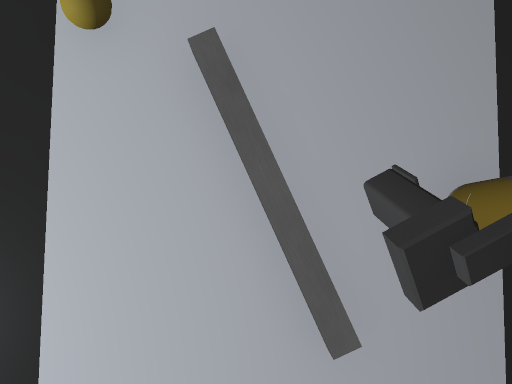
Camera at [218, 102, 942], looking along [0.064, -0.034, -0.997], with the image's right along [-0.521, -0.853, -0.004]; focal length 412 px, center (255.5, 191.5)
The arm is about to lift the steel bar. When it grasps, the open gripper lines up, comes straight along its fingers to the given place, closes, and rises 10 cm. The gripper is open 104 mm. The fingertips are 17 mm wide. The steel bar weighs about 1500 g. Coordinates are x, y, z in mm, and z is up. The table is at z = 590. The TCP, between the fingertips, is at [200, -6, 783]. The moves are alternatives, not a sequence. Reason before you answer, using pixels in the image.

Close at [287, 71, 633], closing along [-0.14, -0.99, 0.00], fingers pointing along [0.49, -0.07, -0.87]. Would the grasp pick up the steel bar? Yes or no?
Open fingertips: [181, 151] and [307, 98]
Their height above the table: 43 mm
Way in: clear.
Between the pads: nothing. They close 12 mm short of it.
Answer: No

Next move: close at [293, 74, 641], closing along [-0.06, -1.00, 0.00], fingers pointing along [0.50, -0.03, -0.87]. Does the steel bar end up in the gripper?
Open fingertips: [175, 149] and [298, 84]
Their height above the table: 51 mm
Way in: clear.
Between the pads: nothing. They close 21 mm short of it.
Answer: No.
